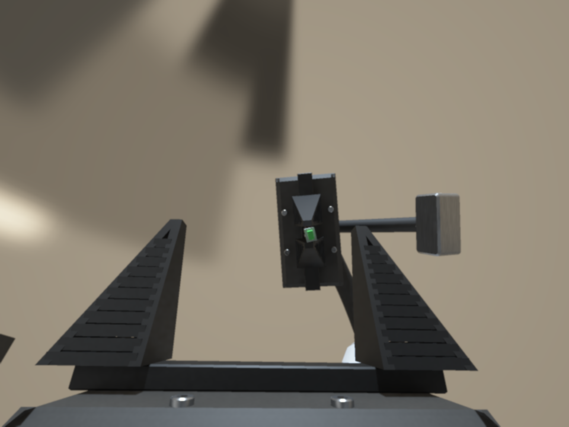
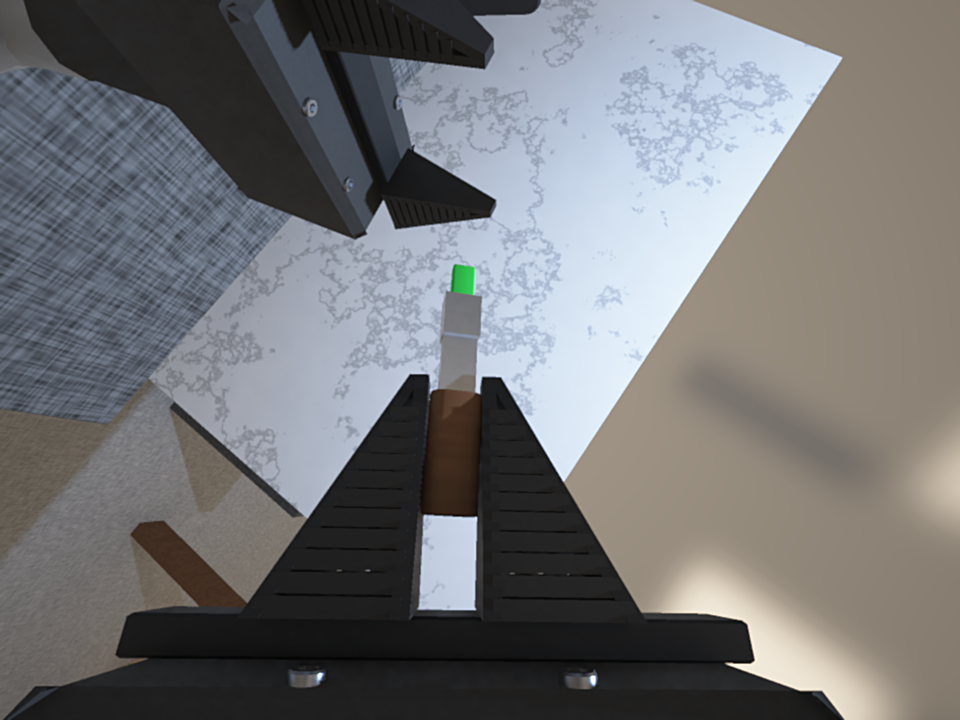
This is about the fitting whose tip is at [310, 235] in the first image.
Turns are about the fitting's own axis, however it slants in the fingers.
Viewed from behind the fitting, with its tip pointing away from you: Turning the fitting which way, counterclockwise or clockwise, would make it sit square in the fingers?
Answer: Counterclockwise
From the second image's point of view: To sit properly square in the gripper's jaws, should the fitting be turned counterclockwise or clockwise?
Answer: Counterclockwise
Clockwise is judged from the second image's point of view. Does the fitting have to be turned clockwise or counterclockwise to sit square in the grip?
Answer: Counterclockwise
